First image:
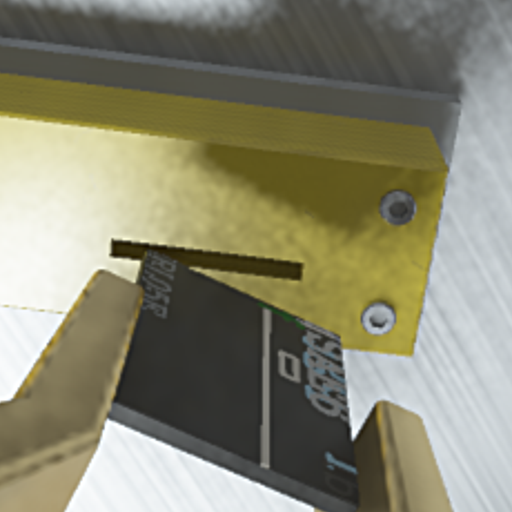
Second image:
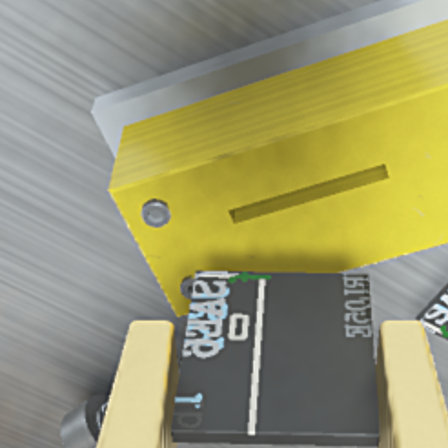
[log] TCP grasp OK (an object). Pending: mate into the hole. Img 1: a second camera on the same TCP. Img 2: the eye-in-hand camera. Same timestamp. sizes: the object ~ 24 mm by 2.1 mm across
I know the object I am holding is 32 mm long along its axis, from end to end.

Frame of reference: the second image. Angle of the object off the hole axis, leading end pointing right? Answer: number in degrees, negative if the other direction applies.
1.3
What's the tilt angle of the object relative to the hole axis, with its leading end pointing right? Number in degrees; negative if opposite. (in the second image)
1.3
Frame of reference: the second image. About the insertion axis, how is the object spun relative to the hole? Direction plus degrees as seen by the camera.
CW 19.2°
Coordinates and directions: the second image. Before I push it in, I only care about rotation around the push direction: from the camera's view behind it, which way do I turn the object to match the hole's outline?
Counterclockwise
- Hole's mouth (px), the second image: [307, 194]
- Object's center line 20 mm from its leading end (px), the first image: [236, 391]
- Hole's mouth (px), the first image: [206, 259]
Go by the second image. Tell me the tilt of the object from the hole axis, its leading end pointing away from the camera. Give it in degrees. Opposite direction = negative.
1.9
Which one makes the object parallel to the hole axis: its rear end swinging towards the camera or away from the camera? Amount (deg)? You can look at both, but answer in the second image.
1.9° away
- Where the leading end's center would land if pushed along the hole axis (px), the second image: [282, 214]
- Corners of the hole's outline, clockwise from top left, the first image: [111, 238], [304, 262], [301, 281], [109, 257]
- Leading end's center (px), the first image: [241, 299]
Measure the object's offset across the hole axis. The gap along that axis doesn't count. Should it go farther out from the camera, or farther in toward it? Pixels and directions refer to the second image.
Farther in toward the camera, 3.4 mm.
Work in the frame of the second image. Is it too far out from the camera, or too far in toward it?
Too far out from the camera, 3.4 mm.
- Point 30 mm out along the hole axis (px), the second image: [311, 324]
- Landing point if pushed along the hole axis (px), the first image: [245, 249]
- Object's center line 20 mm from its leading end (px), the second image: [278, 371]
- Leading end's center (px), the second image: [282, 277]
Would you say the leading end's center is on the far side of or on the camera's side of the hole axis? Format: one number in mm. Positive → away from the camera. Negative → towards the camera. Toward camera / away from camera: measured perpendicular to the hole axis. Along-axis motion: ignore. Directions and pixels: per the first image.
-2.1
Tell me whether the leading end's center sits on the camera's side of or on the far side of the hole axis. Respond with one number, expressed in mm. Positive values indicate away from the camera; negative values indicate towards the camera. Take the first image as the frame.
-2.1
